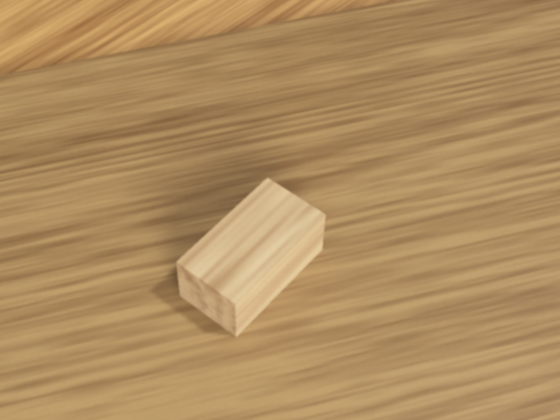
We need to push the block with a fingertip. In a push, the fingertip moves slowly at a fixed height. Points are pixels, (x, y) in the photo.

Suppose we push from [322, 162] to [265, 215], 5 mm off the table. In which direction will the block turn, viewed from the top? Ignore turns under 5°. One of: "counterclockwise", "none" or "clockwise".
counterclockwise
